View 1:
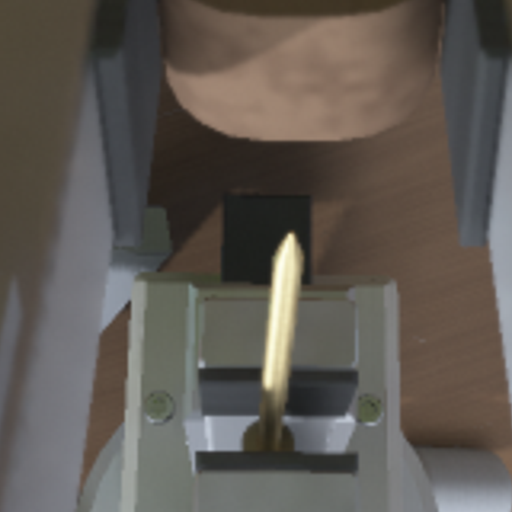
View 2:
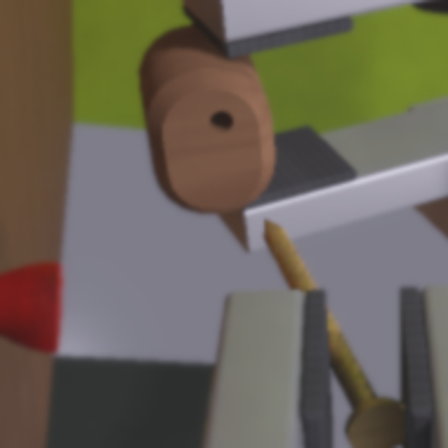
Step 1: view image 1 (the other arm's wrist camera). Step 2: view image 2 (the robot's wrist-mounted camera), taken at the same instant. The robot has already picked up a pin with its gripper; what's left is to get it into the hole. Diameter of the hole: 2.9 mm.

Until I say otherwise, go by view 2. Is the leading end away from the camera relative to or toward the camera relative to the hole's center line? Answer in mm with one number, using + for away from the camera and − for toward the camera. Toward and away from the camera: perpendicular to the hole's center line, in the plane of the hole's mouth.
3.4
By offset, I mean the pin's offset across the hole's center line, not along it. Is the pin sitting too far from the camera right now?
Yes
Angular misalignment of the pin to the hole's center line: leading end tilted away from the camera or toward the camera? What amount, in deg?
away, 3.0°
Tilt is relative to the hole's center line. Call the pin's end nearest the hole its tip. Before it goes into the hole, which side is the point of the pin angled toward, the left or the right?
It's angled toward the left.
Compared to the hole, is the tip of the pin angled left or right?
Left.
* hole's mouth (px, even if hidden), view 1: [248, 80]
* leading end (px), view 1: [291, 232]
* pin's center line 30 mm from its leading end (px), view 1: [272, 403]
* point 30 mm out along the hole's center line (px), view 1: [258, 271]
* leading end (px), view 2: [266, 220]
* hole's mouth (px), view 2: [221, 121]
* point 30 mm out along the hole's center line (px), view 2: [258, 254]
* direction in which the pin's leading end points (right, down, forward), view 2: [-0.31, -0.57, 0.76]
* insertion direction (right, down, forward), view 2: [-0.22, -0.64, 0.74]
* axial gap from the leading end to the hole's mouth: 18.7 mm
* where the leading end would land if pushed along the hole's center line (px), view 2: [242, 142]
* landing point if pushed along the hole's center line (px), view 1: [290, 106]
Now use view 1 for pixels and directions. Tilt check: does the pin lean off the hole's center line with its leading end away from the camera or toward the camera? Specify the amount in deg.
away, 4.9°
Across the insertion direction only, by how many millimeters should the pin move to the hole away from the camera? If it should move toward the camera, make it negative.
+2.4 mm
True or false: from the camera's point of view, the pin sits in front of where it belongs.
True
